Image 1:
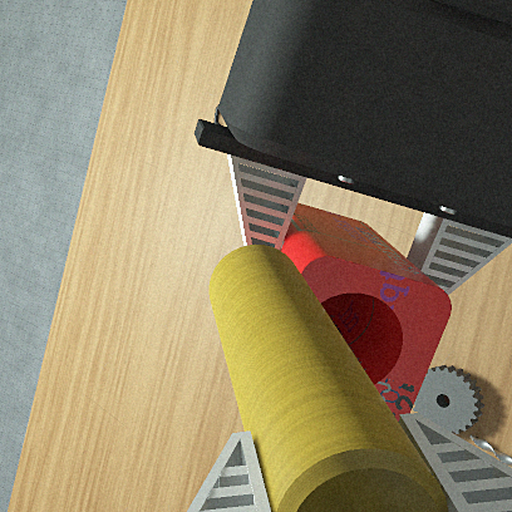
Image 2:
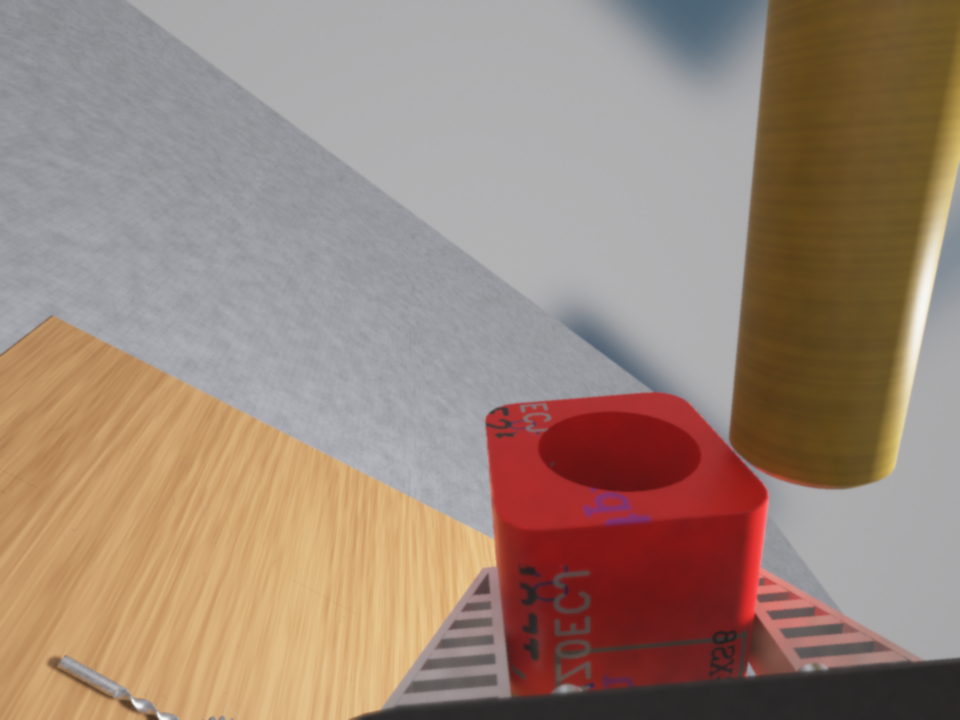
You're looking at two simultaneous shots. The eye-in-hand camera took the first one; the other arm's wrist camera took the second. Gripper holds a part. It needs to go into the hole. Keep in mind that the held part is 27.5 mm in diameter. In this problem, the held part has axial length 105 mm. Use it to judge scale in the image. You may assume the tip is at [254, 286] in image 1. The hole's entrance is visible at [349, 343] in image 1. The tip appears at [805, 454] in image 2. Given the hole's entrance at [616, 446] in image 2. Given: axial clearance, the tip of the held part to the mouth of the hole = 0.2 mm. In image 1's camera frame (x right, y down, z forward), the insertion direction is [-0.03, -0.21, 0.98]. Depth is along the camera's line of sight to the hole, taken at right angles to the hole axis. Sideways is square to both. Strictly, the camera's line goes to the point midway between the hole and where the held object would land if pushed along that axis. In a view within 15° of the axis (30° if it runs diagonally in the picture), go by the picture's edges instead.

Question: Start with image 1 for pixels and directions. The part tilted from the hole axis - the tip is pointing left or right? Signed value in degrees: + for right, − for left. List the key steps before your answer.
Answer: Tip at [254, 286]
50 mm back along its center line: [289, 365]
If it were straight, that would be at [289, 365]
The difference has a component of 0.0 px left
At about 4.36 px/mm, that's 0.0 / 4.36 = 0.0 mm
Its tail end leans asin(0.0 / 50) = 0° that way
=> 0

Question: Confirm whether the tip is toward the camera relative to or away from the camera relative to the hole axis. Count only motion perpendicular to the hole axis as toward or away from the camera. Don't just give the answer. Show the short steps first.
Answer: Image 1: tip at [254, 286], hole at [349, 343]
Image 2: tip at [805, 454], hole at [616, 446]
Let g be the gap along the axis, d the offset away from image 1's camera, and s the offset to the right in image 1
s ≈ -16.7 mm
In image 1 it looks -27.9 mm out along the axis: 0.5 g + 0.86 d + 0.06 s = -27.9
In image 2 it looks 0.3 mm out along the axis: 0.87 g + 0.23 d - 0.44 s = 0.3
Solving: g = 0.2 mm, d = -31.4 mm
=> toward

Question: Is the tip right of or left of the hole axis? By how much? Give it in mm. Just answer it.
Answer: left, 16.7 mm
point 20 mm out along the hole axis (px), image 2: [618, 356]
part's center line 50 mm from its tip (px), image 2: [844, 185]
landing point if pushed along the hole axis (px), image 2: [805, 455]
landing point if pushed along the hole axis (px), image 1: [254, 286]

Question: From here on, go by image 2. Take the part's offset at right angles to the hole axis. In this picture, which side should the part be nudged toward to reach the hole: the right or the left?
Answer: It should be nudged toward the left.

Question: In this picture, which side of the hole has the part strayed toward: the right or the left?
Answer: It has strayed toward the right.
